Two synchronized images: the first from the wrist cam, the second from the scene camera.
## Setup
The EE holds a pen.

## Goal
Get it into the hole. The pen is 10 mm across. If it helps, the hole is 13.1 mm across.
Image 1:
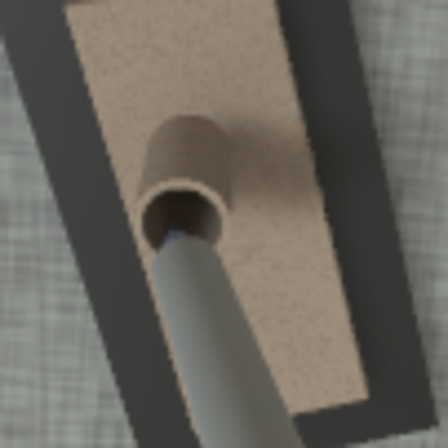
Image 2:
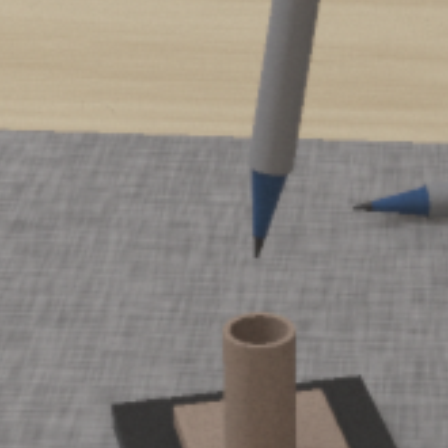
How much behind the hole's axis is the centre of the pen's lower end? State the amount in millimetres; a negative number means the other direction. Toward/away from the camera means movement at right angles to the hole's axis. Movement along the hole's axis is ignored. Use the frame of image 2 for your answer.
5.1

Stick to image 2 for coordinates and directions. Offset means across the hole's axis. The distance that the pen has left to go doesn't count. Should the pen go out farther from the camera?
No

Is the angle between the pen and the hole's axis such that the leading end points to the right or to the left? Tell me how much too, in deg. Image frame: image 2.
Left, 9 degrees

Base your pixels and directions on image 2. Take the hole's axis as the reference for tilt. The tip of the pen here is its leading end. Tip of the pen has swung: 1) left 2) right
1
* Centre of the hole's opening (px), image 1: (182, 224)
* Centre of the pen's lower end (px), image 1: (172, 229)
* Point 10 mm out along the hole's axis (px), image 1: (179, 247)
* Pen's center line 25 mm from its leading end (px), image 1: (190, 277)
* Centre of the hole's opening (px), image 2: (259, 329)
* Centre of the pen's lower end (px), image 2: (256, 257)
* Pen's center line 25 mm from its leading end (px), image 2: (272, 150)
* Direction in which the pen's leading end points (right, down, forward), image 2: [-0.14, 0.91, 0.40]
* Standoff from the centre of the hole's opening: 15.4 mm
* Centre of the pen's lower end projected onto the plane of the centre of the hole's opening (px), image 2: (256, 318)
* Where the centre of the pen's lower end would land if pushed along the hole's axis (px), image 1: (177, 195)

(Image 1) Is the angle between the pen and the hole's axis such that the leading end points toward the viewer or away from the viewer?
Away

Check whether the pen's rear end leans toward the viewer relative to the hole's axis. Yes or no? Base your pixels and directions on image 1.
Yes
